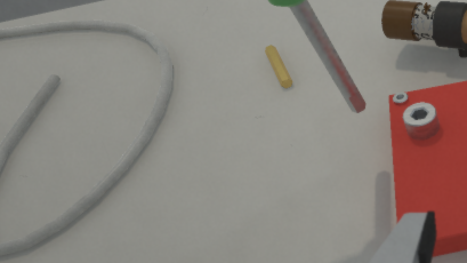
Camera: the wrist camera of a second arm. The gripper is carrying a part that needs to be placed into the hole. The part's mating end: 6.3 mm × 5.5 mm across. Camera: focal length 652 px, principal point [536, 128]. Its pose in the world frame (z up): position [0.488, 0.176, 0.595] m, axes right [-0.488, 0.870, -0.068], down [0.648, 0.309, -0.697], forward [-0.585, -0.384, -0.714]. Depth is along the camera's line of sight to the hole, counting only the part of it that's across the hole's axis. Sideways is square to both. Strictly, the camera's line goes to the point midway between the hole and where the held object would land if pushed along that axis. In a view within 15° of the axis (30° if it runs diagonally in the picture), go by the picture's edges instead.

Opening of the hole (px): [419, 113]
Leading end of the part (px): [359, 108]
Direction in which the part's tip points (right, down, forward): [0.16, 0.61, 0.77]
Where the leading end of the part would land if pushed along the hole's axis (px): [364, 121]
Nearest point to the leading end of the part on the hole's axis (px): [415, 99]
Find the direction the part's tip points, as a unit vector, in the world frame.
[-0.13, 0.03, -0.99]
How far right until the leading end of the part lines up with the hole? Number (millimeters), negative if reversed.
22.1
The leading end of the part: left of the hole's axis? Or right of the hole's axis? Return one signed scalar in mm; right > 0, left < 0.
-22.1
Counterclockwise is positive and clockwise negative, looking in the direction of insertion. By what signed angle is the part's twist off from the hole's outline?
+18.1°
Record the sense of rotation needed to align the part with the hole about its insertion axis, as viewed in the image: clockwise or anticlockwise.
clockwise
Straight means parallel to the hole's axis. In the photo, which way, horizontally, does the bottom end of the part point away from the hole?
Right
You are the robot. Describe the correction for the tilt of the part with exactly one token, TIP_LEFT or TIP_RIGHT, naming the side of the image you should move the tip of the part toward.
TIP_LEFT
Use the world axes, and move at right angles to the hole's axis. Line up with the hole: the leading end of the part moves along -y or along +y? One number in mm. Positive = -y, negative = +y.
-18.0
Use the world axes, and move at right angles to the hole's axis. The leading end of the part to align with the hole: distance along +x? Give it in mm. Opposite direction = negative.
-13.7
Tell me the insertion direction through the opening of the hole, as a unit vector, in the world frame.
[0.00, 0.00, -1.00]
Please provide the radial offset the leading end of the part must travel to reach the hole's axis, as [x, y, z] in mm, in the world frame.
[-13.7, 18.0, 0.0]
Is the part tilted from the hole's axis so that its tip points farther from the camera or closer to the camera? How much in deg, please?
3.4° farther
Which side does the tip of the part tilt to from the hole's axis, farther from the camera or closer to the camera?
Farther
